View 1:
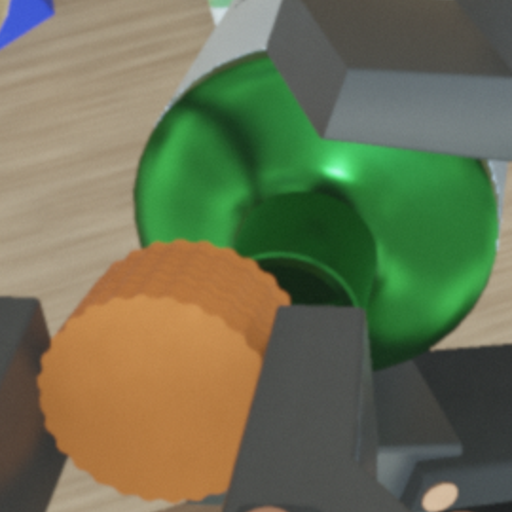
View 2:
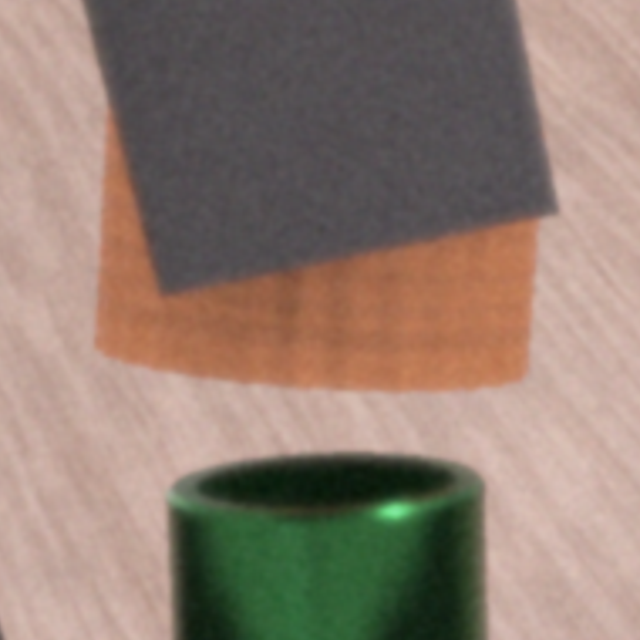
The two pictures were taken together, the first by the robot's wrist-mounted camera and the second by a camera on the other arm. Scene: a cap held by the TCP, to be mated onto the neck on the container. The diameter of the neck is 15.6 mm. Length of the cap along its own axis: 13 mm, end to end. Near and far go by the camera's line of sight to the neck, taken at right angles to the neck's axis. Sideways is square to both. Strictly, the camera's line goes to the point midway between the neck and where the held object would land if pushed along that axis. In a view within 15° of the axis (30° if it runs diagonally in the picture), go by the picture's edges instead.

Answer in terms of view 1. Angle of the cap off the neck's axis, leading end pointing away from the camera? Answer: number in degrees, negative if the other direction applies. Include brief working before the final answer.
Leading end at (194, 339)
10 mm back along its center line: (167, 385)
If it were straight, that would be at (170, 394)
The difference has a component of 6.9 px nearer to the camera
At about 8.52 px/mm, that's 6.9 / 8.52 = 0.8 mm
Its tail end leans asin(0.8 / 10) = 5° that way, so its leading end points further from the camera
Answer: 5
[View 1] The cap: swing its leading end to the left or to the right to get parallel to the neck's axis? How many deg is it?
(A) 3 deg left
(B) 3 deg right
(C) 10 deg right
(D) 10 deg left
A
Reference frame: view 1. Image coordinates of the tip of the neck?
(285, 318)
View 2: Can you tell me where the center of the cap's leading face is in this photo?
(316, 358)
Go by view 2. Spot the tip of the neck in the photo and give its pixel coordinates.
(327, 481)
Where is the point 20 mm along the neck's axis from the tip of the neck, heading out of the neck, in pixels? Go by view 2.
(313, 91)
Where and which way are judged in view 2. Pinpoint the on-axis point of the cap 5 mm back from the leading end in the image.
(322, 267)
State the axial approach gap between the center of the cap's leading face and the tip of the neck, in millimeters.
5.0 mm
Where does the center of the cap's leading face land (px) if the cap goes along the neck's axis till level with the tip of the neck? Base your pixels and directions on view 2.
(319, 449)
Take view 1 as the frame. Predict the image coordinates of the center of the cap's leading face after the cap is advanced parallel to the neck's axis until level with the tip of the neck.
(205, 314)
